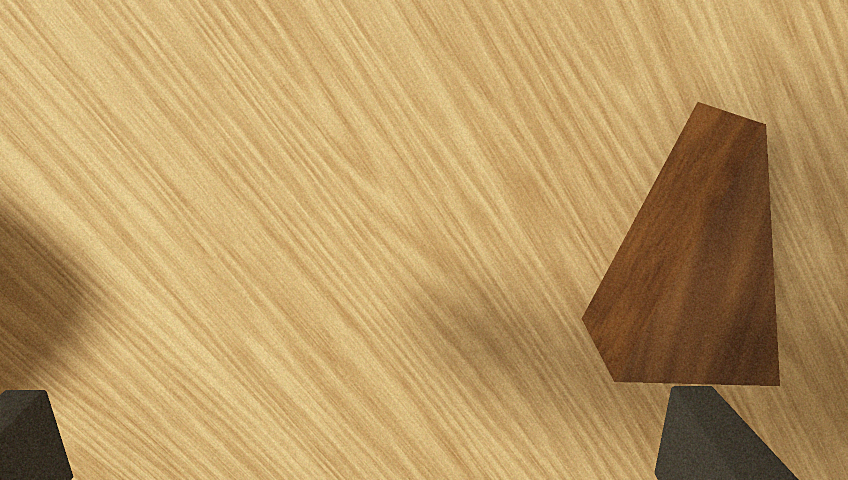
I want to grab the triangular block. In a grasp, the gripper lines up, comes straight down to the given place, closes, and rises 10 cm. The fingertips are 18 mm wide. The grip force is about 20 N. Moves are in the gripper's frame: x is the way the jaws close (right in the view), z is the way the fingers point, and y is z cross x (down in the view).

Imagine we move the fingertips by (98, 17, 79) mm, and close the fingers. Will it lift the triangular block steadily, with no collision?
Yes
